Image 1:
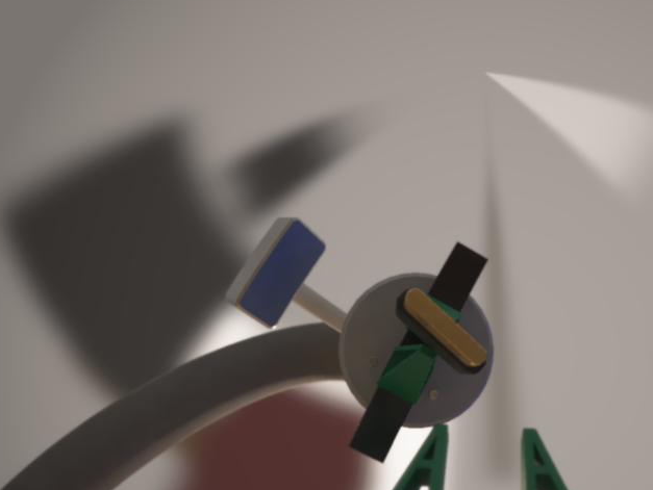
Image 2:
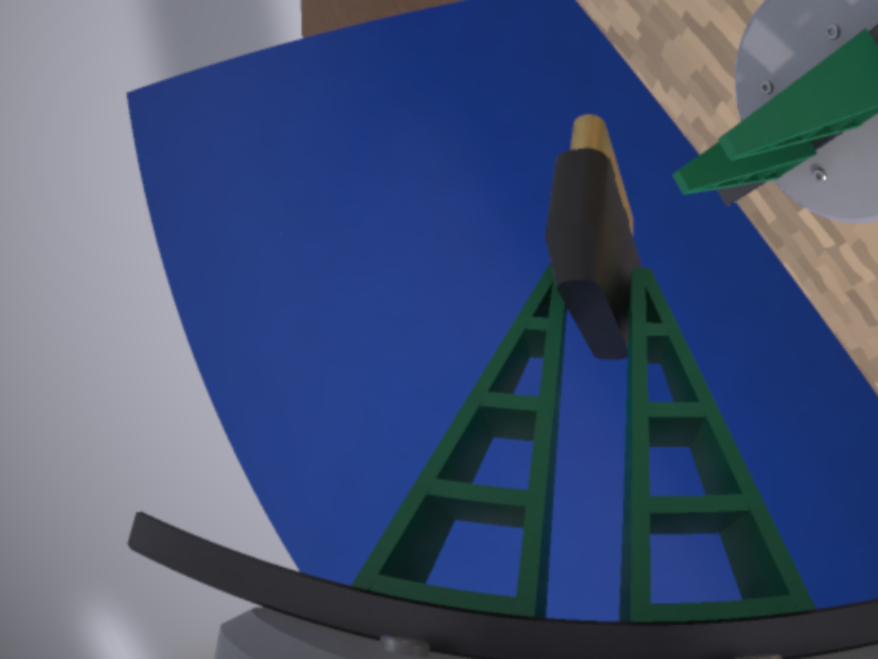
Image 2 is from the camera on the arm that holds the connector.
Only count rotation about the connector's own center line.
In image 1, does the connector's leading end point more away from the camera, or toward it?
Toward
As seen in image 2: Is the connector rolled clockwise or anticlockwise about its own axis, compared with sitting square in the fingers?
Anticlockwise
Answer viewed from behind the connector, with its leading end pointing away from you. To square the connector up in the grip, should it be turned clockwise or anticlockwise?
Clockwise
